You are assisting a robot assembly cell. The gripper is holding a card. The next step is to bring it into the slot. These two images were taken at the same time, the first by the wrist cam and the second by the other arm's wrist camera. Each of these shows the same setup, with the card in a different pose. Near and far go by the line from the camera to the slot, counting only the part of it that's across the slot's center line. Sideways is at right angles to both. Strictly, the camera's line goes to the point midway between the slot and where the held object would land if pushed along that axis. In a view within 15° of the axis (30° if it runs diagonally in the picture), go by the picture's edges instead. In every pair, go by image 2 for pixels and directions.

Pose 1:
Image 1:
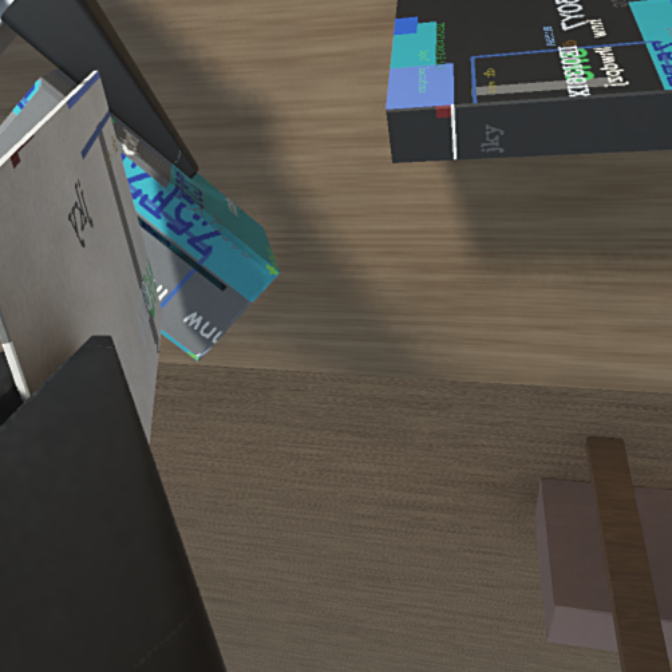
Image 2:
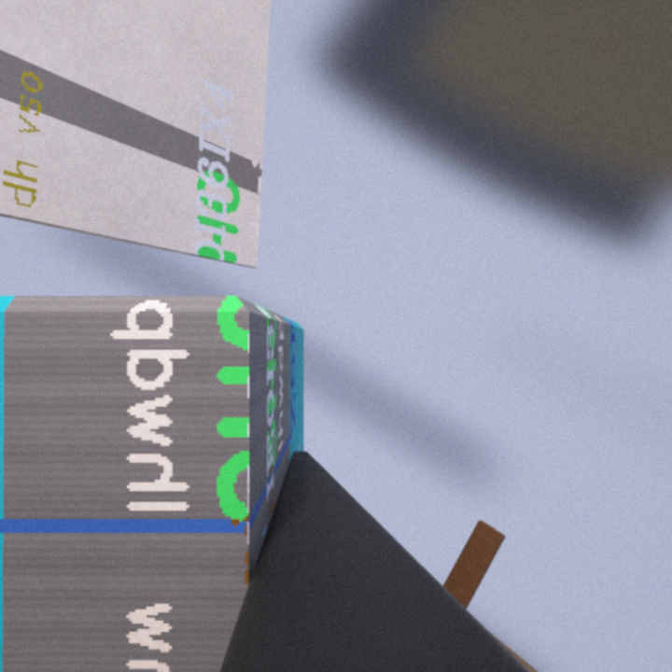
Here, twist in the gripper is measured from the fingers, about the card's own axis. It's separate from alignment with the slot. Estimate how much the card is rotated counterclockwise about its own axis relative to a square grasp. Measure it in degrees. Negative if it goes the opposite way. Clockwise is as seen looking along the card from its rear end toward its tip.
+11
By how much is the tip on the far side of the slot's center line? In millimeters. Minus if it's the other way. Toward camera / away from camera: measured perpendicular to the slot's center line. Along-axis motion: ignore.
-2.1
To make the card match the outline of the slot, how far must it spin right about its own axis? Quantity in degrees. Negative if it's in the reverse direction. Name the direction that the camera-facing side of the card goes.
+37
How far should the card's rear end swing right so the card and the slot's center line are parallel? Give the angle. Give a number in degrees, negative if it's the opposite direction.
-3
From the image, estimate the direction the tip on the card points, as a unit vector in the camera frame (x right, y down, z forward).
[-0.05, 1.00, -0.02]

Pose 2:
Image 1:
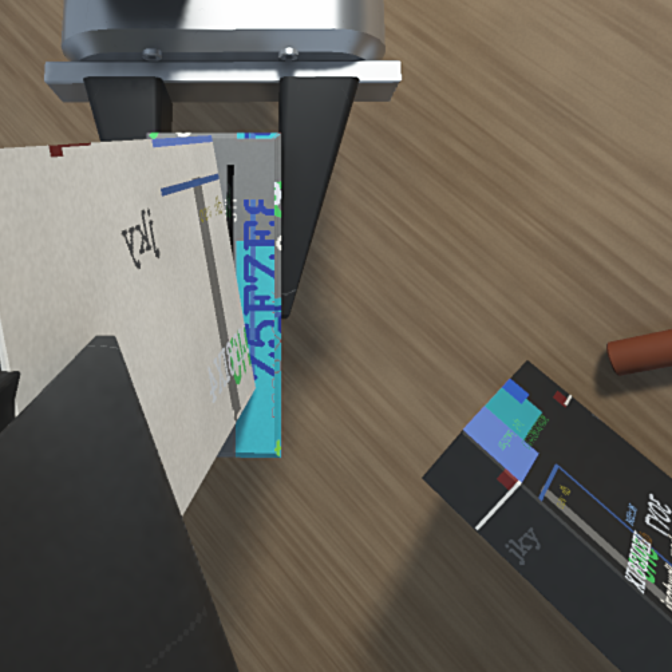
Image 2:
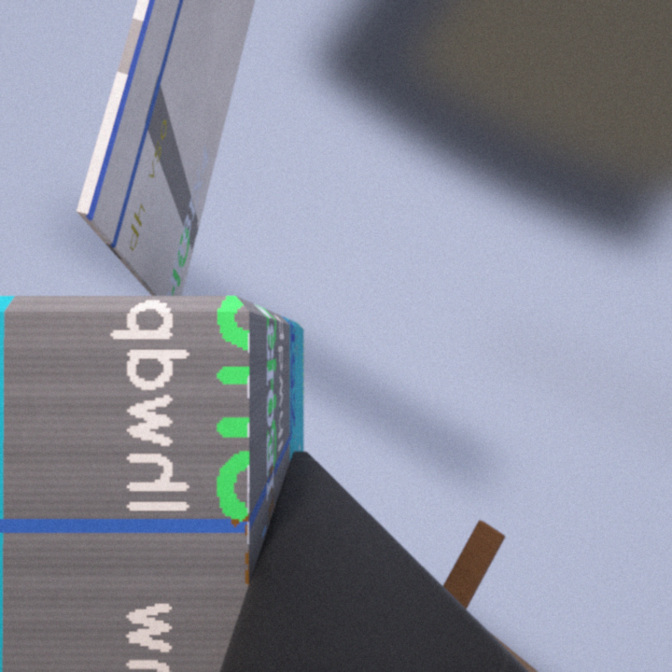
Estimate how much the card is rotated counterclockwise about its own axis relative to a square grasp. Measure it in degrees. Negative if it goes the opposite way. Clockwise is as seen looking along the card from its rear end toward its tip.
+10
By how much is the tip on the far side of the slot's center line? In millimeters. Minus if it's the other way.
-5.7
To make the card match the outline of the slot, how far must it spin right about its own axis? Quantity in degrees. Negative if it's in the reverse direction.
-9
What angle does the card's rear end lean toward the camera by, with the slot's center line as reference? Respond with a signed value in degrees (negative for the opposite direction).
-5
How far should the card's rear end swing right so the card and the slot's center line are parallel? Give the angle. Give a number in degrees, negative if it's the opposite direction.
-13
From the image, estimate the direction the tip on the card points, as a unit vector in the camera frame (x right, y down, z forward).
[-0.19, 0.97, -0.16]
